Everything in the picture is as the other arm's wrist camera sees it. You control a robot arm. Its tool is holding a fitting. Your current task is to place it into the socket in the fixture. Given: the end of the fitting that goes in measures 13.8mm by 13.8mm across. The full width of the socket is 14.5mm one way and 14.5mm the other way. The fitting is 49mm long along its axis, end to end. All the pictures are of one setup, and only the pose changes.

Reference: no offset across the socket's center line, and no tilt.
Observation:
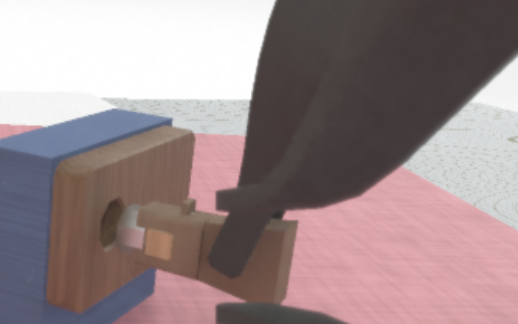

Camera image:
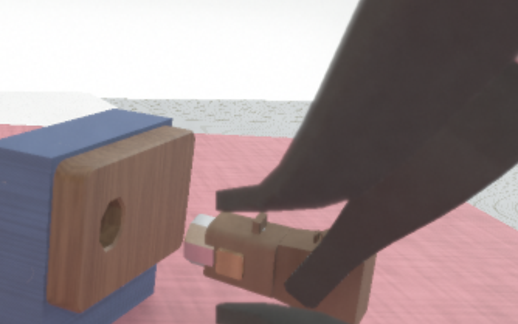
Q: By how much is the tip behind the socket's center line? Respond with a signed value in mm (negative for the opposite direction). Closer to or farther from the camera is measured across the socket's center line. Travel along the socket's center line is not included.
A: -1.0
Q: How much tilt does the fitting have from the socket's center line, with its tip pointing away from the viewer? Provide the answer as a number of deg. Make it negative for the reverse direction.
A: 2
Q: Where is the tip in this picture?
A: (193, 237)

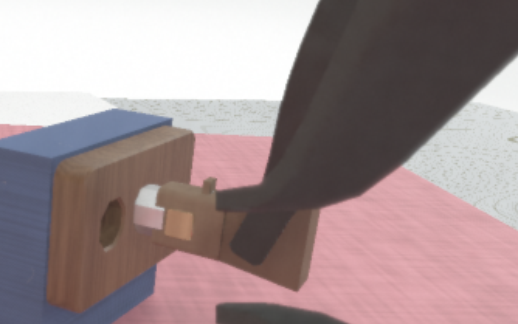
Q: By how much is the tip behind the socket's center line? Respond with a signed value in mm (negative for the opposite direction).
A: -3.7
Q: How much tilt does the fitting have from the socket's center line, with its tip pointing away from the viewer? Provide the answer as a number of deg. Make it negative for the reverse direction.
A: -3
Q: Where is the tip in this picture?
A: (142, 208)

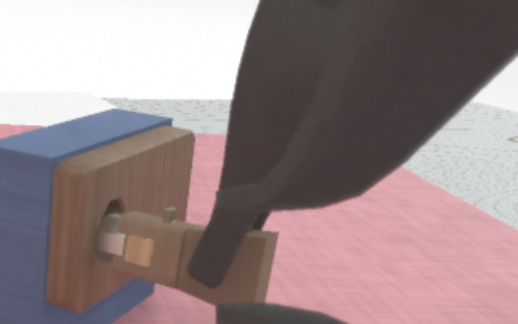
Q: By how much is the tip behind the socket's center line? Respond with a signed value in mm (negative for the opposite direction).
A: -3.8
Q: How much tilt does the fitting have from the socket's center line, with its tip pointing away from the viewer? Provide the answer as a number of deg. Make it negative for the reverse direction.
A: -1
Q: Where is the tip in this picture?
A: (105, 236)

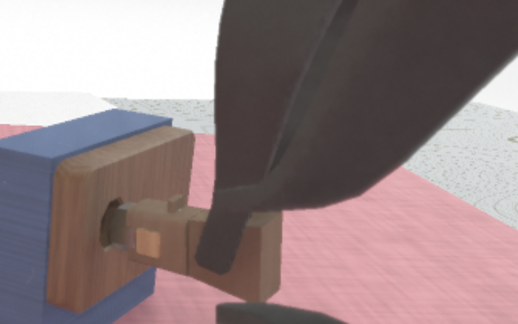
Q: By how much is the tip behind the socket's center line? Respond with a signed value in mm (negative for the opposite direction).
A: 2.2
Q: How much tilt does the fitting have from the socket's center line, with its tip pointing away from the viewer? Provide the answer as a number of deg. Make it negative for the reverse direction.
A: 9
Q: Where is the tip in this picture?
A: (122, 225)

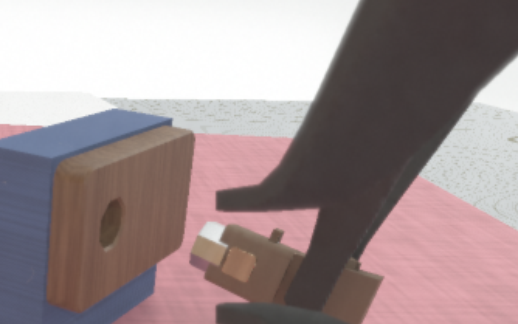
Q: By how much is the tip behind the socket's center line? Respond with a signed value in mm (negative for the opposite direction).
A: 3.0
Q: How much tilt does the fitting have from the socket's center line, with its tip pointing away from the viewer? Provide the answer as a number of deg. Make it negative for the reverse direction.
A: -4
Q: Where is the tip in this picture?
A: (200, 242)

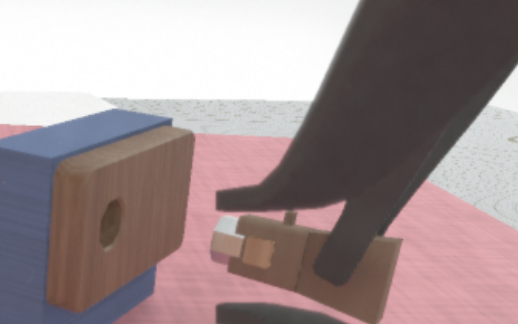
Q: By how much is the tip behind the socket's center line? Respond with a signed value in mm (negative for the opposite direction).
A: 10.7
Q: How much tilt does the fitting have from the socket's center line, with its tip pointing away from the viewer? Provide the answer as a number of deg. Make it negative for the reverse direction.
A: -1
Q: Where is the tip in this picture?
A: (219, 237)

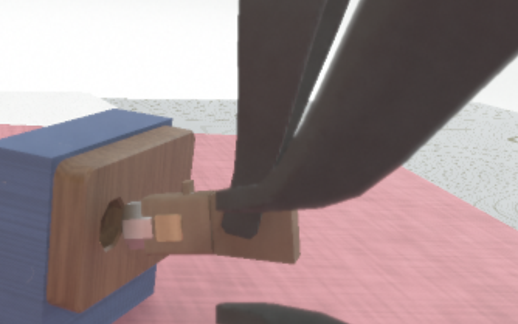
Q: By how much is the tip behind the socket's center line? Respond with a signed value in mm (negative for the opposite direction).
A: 2.7
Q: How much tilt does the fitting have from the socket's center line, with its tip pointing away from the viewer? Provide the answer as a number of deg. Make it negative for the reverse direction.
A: -4
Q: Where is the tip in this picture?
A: (129, 225)
